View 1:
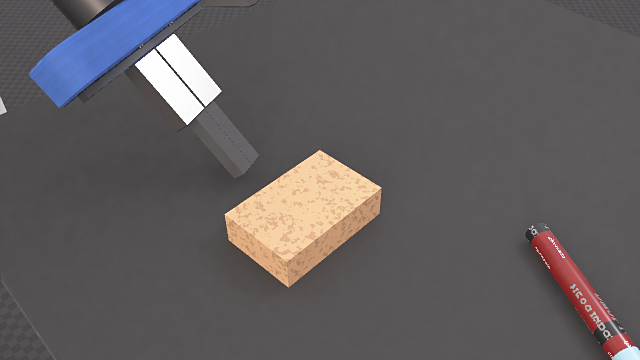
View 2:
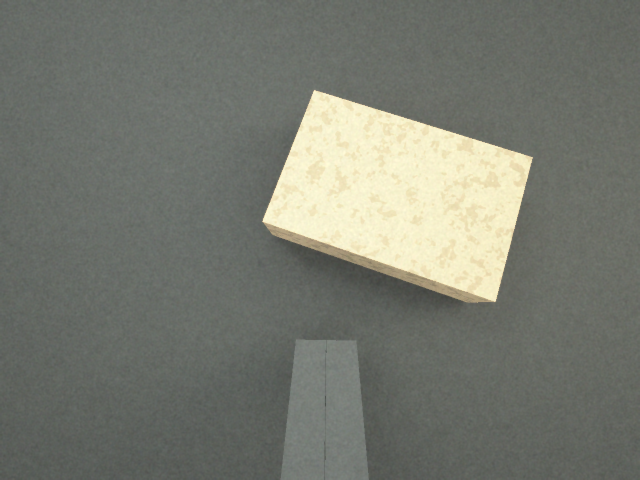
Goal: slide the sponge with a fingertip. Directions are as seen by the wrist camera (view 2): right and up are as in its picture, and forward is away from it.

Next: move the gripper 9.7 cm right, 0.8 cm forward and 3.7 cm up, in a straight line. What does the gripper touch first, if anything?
The sponge

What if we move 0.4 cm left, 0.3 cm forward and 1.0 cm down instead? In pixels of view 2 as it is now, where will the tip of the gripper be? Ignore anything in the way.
[317, 371]

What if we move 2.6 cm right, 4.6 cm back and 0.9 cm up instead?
[424, 371]
